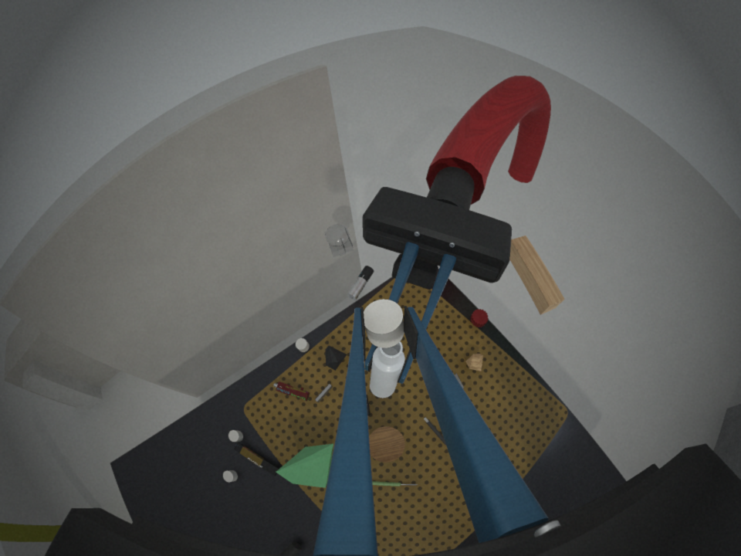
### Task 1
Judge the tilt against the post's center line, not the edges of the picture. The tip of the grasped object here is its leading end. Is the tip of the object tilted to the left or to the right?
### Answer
The tip is tilted to the right.

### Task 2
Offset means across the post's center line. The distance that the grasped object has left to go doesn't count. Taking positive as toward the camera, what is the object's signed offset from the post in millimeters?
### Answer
+1.6 mm

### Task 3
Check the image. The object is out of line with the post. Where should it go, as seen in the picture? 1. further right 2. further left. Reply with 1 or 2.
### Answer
1
